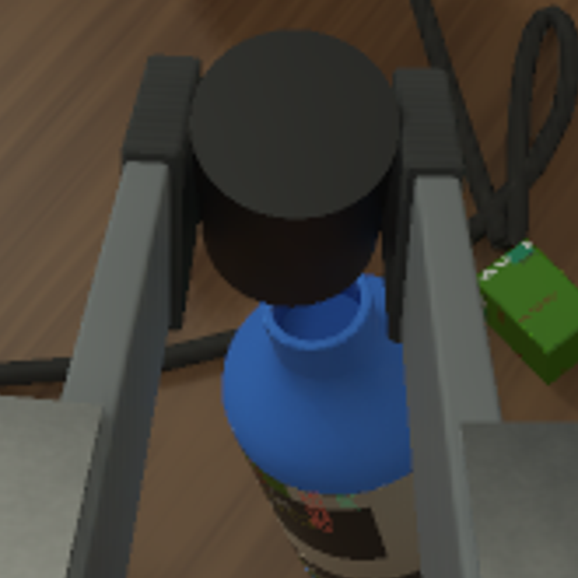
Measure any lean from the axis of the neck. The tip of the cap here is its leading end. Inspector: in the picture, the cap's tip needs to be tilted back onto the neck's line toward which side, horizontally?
Right

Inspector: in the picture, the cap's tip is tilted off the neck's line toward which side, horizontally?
Left

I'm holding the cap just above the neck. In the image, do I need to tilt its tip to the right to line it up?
Yes

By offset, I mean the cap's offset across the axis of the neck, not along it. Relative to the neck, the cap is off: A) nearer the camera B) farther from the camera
A

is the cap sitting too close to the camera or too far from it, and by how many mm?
too close to the camera, 13.6 mm

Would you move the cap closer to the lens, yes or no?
No

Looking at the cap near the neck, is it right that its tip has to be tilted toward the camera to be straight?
Yes

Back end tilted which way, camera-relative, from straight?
Toward the camera.

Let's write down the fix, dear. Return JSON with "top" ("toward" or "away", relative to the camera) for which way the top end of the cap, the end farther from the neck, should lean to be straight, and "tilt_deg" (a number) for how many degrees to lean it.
{"top": "away", "tilt_deg": 14}
